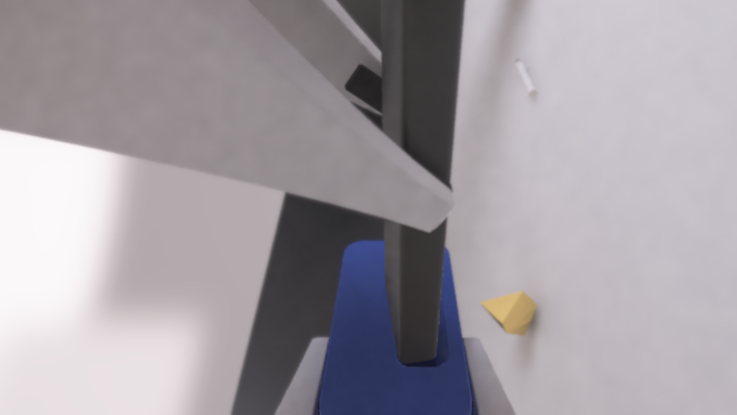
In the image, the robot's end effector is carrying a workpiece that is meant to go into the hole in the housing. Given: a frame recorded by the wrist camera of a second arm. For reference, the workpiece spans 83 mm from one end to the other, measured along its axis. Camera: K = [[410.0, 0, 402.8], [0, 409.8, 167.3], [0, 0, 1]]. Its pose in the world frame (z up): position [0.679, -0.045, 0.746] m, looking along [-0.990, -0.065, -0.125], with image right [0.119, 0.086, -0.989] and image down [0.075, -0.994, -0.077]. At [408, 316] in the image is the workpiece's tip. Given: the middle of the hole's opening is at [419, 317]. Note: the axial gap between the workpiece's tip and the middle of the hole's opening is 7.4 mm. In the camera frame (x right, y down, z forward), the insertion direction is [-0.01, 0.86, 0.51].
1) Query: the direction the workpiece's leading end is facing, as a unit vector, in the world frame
[-0.44, -0.89, -0.12]
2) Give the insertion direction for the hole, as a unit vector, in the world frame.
[-0.44, -0.89, -0.12]
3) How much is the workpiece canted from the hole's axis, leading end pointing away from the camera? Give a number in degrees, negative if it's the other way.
0
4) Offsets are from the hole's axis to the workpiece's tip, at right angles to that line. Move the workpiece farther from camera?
Yes
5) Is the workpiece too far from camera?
No
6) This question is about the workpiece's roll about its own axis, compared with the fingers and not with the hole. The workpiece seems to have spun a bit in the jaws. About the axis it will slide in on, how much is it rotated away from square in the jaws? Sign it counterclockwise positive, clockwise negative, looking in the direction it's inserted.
9°
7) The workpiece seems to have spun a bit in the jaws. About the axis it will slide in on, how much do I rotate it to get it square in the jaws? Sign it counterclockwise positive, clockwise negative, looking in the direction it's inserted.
-9°
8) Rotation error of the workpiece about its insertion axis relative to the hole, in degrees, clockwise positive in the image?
-9
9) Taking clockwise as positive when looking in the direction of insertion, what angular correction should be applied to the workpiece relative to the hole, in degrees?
9°
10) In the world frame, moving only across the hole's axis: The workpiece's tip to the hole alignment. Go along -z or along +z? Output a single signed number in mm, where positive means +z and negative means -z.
-3.2
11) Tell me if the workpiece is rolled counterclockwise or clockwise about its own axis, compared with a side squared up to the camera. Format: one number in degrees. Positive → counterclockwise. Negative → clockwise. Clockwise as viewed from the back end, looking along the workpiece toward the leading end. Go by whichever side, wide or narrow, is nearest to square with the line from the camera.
12
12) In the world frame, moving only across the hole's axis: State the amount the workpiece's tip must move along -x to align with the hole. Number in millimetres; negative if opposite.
5.0
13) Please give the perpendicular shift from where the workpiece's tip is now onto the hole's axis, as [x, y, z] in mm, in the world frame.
[-5.0, 2.9, -3.2]
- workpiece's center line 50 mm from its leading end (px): [414, 97]
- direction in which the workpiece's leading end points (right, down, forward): [-0.01, 0.86, 0.51]
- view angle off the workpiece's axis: 40 degrees
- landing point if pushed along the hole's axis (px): [407, 338]
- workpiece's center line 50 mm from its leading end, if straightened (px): [414, 97]
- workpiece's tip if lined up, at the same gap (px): [420, 295]
